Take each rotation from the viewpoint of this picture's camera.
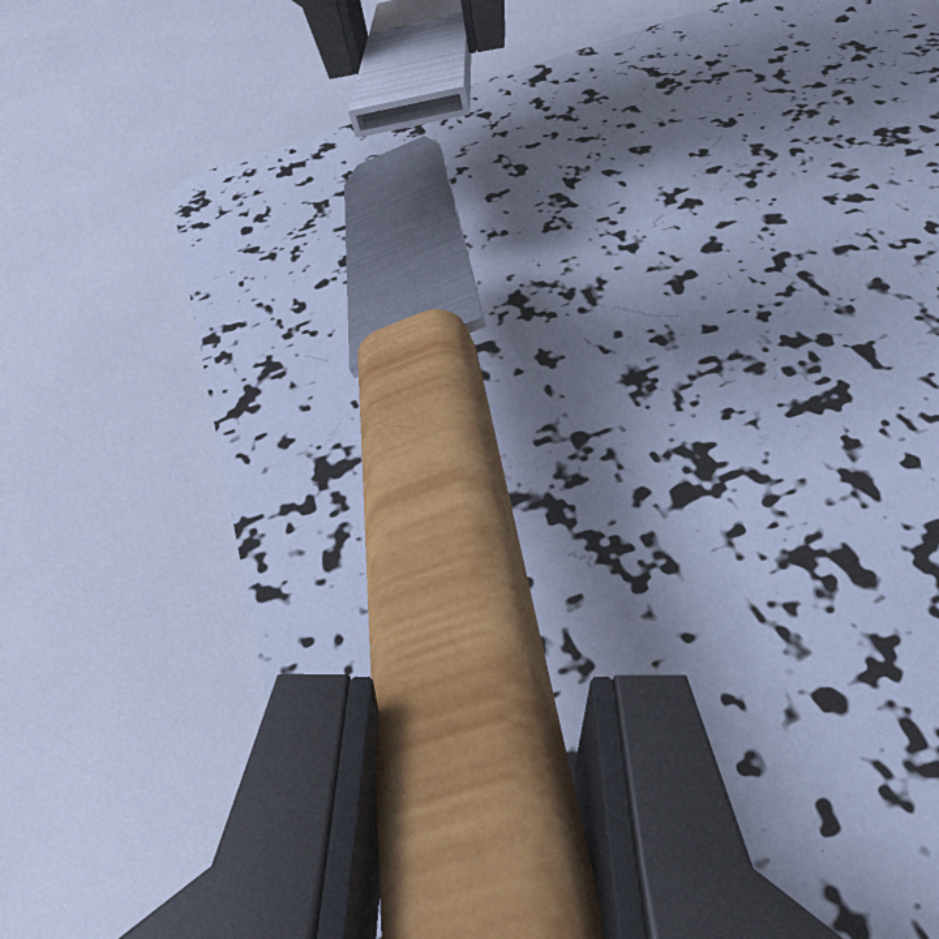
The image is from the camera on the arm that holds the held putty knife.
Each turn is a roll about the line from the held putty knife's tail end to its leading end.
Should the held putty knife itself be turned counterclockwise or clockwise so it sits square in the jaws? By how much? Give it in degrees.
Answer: 20 degrees clockwise
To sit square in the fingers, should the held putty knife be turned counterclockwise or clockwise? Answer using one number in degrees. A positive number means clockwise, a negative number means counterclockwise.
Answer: 20
